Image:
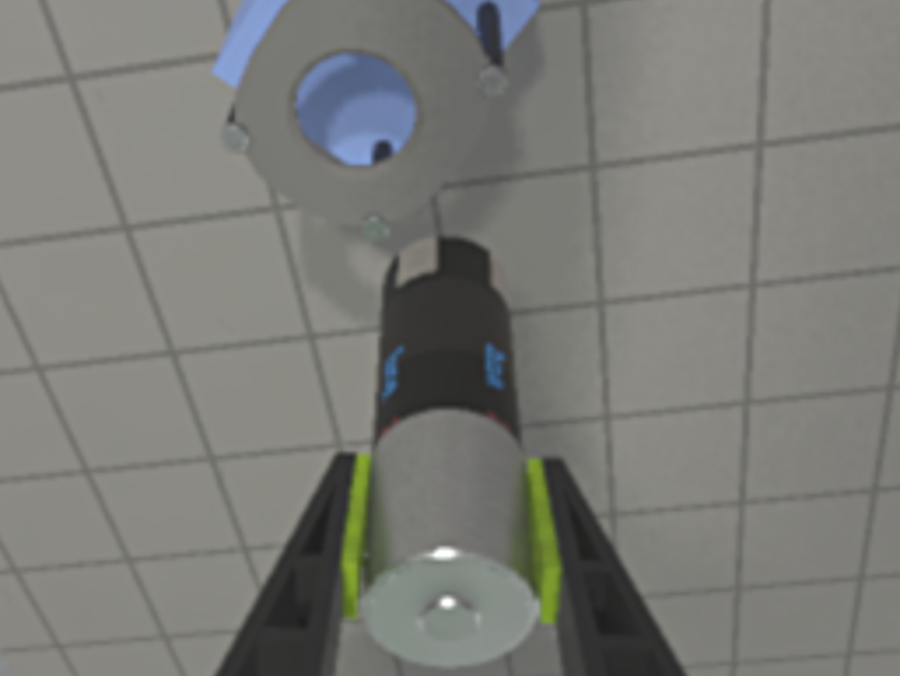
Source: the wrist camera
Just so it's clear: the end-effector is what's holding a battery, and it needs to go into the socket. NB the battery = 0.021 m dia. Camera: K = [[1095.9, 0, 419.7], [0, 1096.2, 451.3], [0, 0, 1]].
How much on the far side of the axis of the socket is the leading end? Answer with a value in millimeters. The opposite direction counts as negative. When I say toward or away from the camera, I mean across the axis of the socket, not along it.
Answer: 8.6
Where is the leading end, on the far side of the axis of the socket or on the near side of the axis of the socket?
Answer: far side
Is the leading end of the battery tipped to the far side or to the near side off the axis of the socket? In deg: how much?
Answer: near side, 0.7 degrees
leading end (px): [445, 289]
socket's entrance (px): [354, 116]
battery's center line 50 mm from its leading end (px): [447, 498]
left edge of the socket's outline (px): [294, 111]
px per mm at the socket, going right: 5.2
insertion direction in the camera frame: [0.02, -0.65, 0.76]
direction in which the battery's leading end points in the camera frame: [0.01, -0.66, 0.75]
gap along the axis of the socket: 44.8 mm
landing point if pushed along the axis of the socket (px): [446, 167]
